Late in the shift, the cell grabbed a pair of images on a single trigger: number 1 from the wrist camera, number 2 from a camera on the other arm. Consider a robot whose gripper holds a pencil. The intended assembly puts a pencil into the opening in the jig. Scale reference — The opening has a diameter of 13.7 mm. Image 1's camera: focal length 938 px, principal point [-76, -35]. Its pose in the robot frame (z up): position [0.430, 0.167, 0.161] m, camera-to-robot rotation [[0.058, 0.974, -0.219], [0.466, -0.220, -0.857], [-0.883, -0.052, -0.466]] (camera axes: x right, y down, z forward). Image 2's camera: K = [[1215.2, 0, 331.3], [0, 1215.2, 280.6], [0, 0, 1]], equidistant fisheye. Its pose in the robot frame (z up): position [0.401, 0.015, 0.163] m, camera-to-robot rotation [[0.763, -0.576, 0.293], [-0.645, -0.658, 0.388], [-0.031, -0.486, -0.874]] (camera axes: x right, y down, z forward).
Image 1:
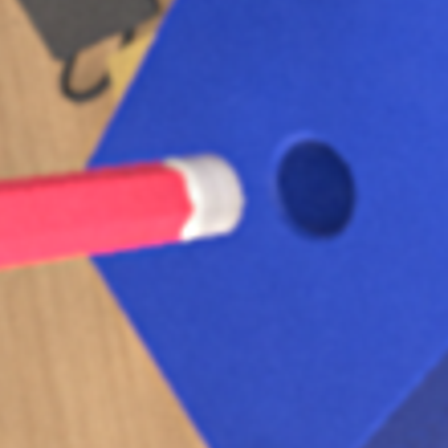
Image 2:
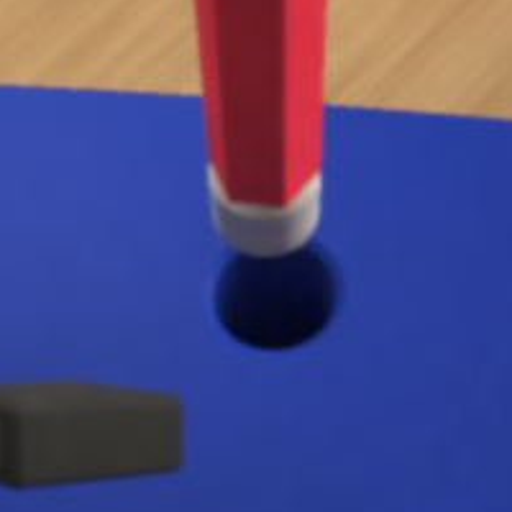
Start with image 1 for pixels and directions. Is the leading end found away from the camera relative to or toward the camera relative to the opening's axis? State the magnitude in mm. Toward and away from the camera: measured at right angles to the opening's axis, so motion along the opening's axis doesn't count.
Away, 0.9 mm
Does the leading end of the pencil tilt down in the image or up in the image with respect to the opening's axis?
Up
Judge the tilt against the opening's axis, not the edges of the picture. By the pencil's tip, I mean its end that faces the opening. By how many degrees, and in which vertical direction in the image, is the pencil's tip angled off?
2° up
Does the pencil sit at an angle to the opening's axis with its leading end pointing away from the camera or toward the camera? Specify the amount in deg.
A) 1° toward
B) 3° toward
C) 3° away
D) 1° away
B
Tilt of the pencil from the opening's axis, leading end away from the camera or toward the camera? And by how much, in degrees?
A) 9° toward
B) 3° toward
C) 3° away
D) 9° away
B
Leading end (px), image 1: [219, 192]
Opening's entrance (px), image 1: [309, 187]
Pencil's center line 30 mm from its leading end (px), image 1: [33, 218]
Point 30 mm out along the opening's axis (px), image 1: [150, 200]
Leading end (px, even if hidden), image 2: [265, 215]
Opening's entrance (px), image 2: [273, 290]
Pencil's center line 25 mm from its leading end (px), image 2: [260, 50]
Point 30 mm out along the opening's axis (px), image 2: [249, 128]
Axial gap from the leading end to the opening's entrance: 16.9 mm
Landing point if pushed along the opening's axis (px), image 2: [277, 297]
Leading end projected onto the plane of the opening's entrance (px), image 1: [304, 185]
